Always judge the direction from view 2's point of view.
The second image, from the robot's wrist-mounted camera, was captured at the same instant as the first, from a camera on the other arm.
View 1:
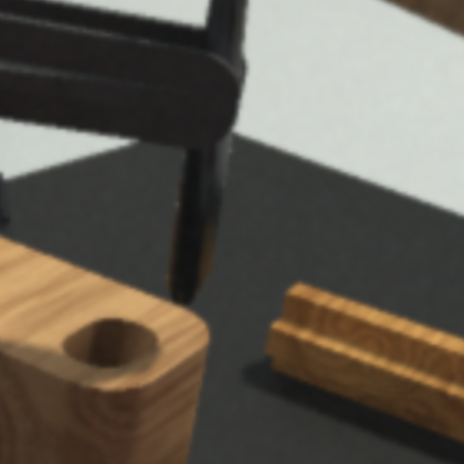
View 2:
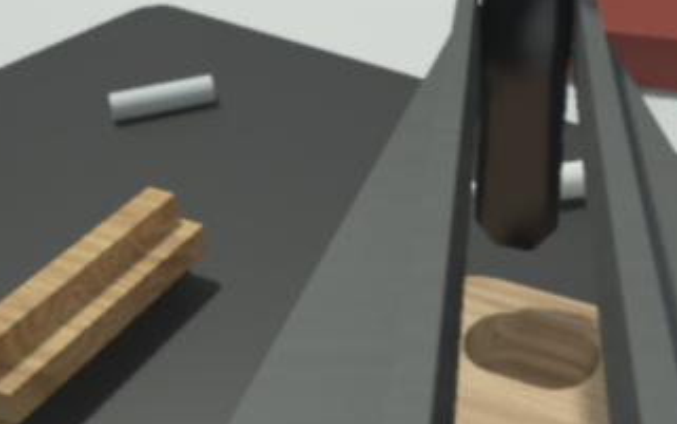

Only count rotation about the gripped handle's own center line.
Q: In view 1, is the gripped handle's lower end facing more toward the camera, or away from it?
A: Away

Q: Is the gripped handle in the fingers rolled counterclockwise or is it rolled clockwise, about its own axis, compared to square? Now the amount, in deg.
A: 12° clockwise
